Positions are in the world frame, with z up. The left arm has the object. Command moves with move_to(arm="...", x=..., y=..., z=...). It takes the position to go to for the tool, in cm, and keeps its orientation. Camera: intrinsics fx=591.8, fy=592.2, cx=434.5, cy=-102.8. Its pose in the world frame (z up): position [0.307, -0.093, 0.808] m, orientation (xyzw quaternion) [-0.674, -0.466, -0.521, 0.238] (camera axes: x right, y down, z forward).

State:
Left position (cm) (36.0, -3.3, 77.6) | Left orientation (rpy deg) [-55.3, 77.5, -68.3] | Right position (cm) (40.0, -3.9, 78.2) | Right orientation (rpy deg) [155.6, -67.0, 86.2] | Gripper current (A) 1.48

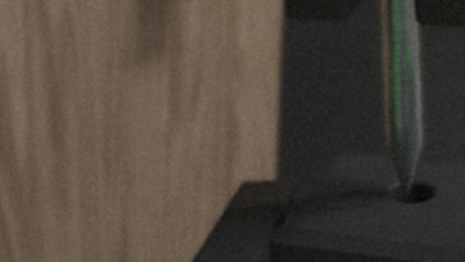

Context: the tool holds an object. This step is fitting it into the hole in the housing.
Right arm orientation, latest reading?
[155.6, -67.0, 86.2]

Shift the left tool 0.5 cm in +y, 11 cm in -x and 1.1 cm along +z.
move_to(arm="left", x=25.0, y=-2.8, z=78.7)

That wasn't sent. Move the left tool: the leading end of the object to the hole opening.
move_to(arm="left", x=36.1, y=-3.2, z=77.6)
